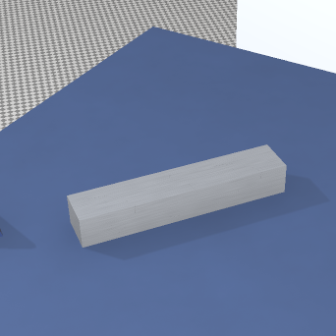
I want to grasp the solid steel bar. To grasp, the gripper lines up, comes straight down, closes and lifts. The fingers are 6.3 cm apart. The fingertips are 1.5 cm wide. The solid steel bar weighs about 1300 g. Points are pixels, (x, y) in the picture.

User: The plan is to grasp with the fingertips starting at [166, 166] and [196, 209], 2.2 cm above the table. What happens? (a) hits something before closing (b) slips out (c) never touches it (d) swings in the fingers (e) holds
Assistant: e
